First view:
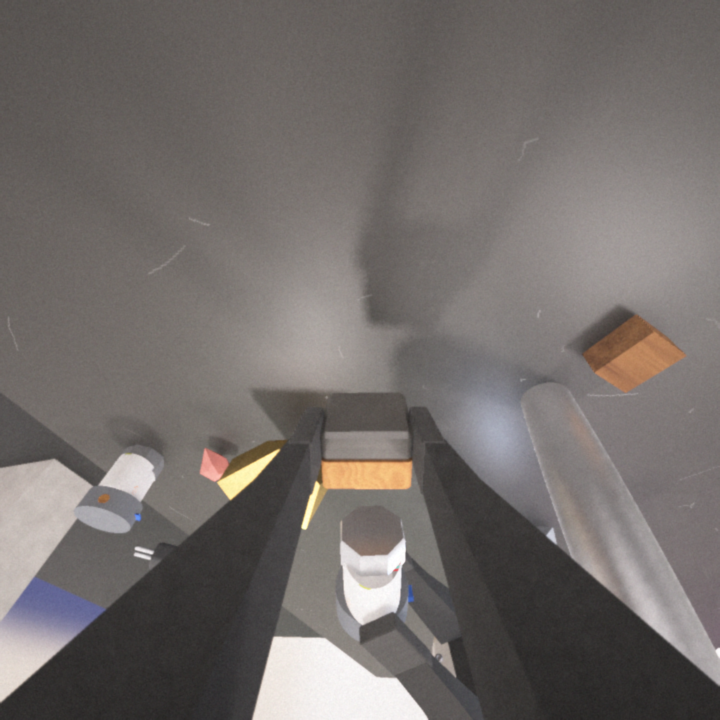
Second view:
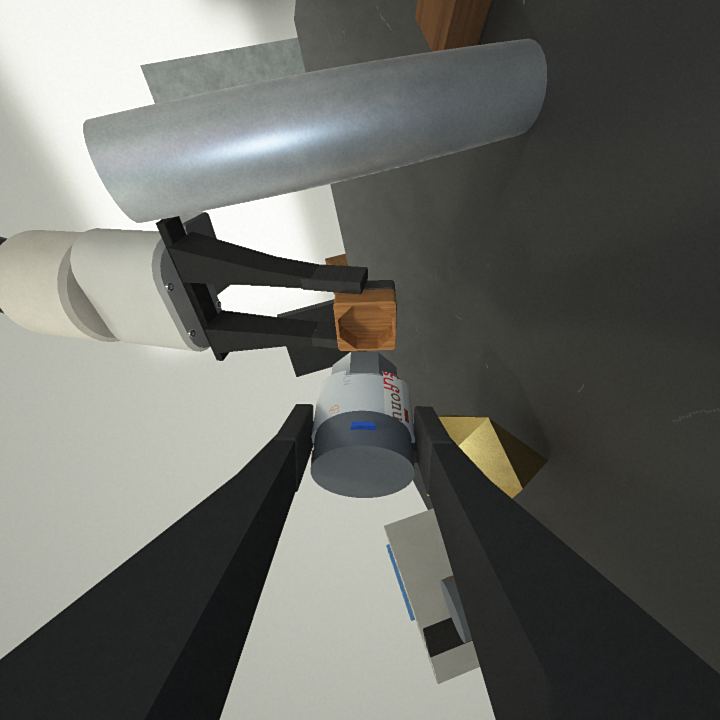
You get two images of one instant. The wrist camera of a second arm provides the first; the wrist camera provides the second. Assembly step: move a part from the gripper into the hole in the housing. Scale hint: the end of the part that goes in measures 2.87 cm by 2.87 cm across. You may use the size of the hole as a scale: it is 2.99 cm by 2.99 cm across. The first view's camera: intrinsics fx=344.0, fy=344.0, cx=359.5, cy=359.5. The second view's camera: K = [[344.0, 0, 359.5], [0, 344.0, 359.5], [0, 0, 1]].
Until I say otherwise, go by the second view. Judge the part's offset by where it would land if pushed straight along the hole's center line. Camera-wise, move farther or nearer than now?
Farther
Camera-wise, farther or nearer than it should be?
Nearer
